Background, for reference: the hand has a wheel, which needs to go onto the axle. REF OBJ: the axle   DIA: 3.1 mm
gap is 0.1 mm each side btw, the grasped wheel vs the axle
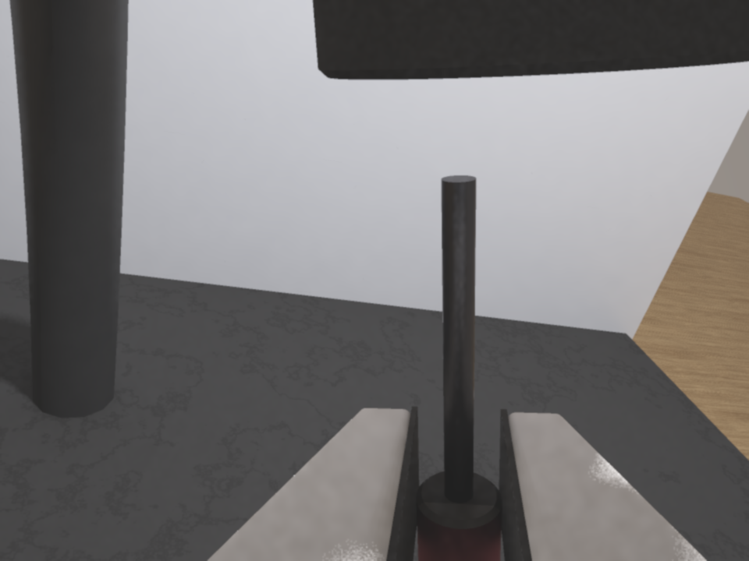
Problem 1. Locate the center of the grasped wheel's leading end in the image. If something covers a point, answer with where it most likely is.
(532, 65)

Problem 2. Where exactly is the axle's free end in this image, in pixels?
(458, 178)

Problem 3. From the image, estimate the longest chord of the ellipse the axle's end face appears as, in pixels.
35

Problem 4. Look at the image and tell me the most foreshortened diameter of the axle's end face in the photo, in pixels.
7

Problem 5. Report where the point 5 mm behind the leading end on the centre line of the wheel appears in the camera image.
(534, 10)

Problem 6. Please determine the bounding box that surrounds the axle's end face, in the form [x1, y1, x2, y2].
[441, 175, 476, 182]

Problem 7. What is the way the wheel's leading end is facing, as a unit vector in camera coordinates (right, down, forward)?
[0.05, 0.93, 0.36]

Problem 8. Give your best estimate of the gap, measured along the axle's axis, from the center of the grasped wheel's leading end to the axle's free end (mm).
8.9

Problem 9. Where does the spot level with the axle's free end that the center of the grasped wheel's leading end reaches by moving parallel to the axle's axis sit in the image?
(528, 155)

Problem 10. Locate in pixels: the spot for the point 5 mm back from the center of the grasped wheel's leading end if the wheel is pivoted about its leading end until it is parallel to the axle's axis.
(534, 10)

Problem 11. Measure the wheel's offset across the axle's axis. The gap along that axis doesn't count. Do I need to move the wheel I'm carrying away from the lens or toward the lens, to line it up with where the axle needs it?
I need to move it toward the lens.

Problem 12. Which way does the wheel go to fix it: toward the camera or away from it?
Toward the camera, 11.4 mm.

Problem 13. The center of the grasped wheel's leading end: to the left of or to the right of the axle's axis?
right

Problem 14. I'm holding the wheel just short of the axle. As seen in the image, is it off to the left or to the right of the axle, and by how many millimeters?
To the right, 6.5 mm

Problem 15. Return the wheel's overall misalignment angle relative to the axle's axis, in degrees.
0
